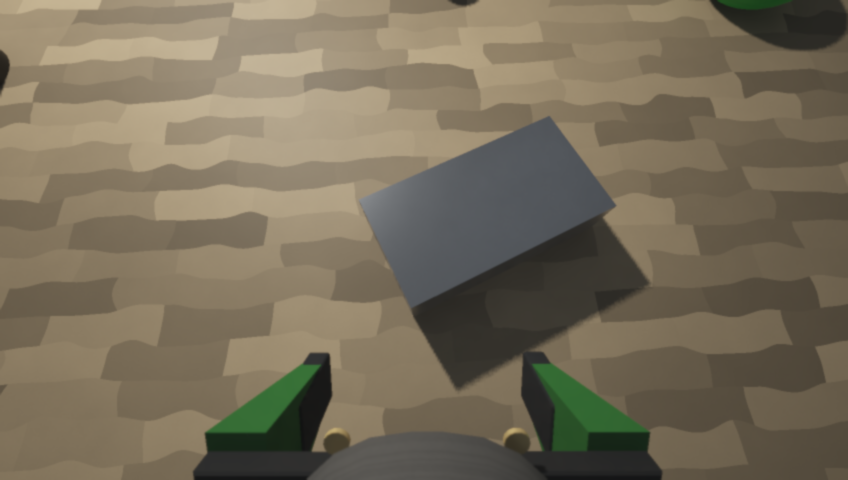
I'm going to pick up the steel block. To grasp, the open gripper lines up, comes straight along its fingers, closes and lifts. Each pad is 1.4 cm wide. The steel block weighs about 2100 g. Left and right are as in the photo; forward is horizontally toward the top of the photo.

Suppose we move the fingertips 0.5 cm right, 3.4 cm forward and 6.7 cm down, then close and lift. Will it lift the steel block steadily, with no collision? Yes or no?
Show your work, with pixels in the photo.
Open fingertips: [377, 305] and [494, 304]
Their height above the table: 1.0 cm
Way in: clear.
The fingers overlap it by 2.1 cm from their tips.
They meet a corner or a slope.
That's too steep for friction to hold.
Answer: No
